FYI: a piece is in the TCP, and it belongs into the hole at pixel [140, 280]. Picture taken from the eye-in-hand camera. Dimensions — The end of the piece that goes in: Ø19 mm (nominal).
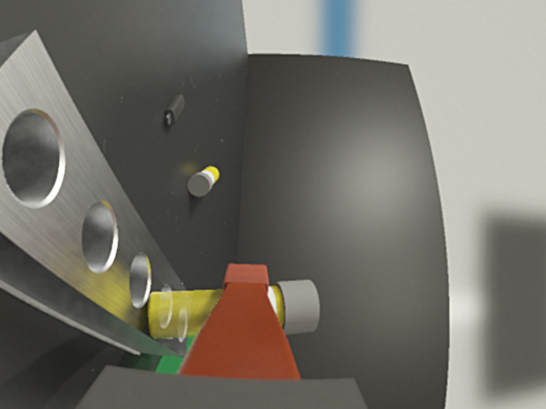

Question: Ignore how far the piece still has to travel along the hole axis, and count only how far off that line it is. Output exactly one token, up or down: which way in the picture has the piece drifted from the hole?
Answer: down
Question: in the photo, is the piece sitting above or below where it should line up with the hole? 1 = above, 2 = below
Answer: 2
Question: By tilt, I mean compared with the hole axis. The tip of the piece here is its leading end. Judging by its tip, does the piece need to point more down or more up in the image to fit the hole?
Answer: up
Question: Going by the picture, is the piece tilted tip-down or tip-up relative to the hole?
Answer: tip-down
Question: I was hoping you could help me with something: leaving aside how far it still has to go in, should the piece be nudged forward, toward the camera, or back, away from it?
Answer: forward
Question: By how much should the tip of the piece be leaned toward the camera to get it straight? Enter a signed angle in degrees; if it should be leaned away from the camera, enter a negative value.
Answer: -14°
